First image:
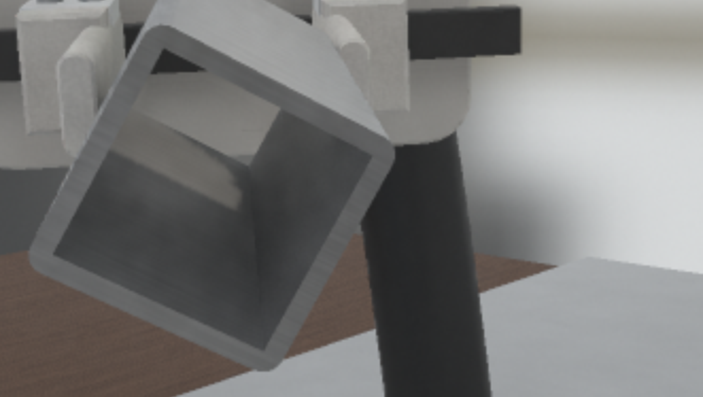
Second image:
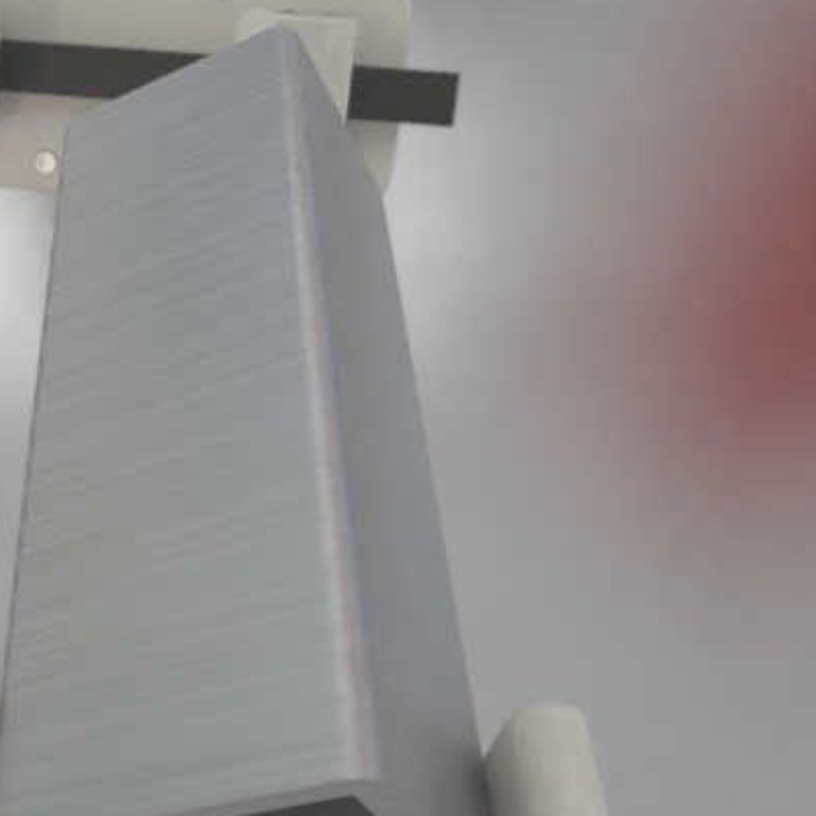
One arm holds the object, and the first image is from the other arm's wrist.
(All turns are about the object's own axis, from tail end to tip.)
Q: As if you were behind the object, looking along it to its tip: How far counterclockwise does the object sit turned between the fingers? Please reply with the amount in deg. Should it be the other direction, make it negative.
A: +31

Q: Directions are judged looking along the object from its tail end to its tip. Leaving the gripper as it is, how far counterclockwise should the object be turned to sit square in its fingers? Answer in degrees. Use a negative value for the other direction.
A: -31

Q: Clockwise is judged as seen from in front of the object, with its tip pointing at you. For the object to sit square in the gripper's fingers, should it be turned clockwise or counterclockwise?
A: counterclockwise

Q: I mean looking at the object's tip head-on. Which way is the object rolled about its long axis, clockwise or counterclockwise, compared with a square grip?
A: clockwise
